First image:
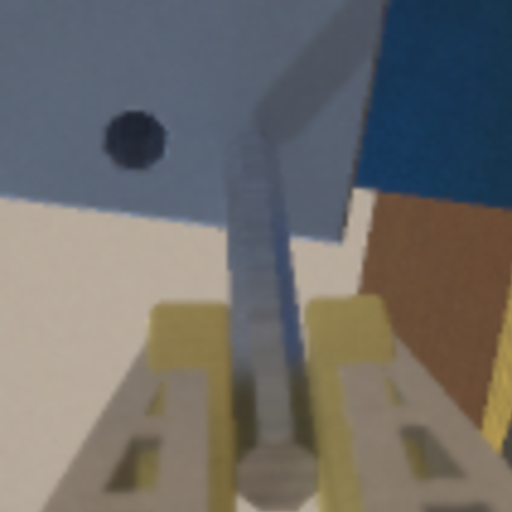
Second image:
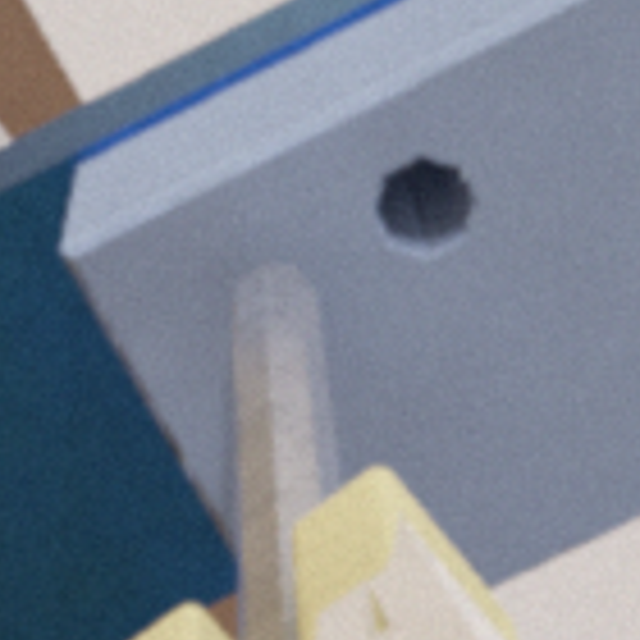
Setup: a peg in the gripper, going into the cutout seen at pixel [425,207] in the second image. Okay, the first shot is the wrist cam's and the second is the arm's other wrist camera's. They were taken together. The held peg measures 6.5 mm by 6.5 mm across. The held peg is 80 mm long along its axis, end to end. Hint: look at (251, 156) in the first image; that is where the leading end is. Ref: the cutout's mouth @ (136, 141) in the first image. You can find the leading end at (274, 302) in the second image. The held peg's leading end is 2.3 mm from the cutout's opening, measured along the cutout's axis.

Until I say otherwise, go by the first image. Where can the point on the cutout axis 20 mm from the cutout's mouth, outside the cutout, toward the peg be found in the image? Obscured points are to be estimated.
(129, 194)

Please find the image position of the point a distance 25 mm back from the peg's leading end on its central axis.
(256, 228)

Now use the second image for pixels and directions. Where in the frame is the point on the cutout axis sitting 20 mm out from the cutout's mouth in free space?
(446, 279)

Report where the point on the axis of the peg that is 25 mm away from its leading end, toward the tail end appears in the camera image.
(281, 407)

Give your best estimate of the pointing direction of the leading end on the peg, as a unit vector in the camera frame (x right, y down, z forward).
[-0.04, -0.32, 0.95]

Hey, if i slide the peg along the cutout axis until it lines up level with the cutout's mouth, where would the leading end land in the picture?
(273, 293)

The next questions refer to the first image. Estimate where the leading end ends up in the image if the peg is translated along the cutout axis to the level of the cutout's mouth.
(250, 151)

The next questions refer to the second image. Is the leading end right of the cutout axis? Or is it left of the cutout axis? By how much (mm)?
left, 13.3 mm

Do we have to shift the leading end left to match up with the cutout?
no

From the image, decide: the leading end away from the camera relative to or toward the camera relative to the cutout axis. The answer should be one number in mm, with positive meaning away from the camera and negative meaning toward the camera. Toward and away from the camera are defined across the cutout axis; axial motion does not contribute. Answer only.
4.9
